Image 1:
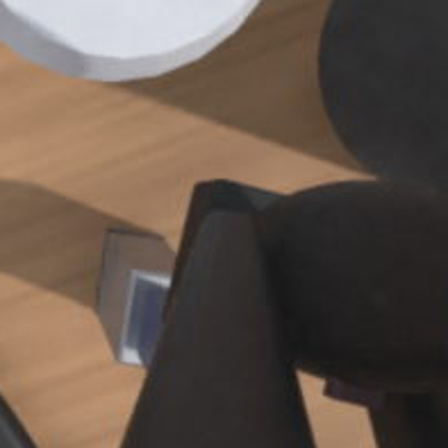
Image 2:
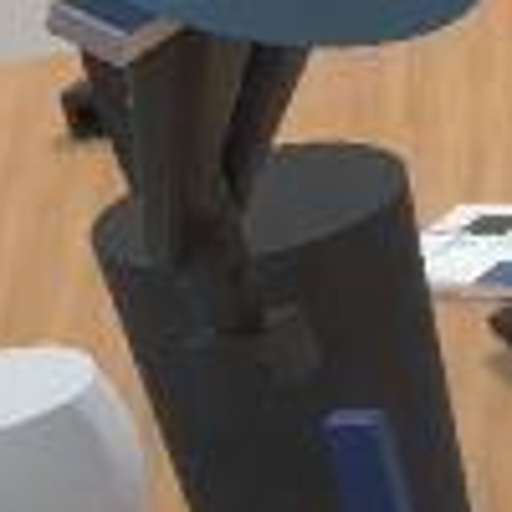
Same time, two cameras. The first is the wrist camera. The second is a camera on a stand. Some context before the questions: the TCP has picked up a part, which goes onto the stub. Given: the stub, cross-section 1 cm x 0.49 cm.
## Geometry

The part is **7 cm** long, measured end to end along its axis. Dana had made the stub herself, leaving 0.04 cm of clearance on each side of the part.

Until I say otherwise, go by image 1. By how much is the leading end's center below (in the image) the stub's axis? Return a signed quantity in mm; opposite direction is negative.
-16
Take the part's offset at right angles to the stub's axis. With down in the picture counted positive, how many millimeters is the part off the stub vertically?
-16 mm
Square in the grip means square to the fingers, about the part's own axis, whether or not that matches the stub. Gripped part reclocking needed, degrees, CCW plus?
+6°
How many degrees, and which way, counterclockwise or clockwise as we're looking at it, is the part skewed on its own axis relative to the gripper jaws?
6 degrees clockwise
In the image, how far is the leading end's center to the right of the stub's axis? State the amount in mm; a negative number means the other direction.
3
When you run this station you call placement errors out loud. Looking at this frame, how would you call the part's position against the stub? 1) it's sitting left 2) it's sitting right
2
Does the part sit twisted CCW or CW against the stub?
It sits twisted 6° CW.
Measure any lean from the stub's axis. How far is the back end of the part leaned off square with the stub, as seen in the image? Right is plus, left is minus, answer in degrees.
2°
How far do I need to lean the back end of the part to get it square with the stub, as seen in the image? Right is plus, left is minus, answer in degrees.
-2°
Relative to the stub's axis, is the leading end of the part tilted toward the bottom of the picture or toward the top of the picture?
Down
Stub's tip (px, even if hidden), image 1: (193, 382)
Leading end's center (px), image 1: (228, 265)
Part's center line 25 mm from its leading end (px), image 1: (288, 273)
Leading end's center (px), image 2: (265, 382)
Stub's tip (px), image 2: (353, 413)
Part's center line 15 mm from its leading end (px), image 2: (230, 303)
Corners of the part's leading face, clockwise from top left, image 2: (203, 403), (249, 370), (326, 361), (280, 394)
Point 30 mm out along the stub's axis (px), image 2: (310, 253)
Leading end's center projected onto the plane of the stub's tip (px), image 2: (272, 409)
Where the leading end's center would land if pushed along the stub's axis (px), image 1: (219, 256)
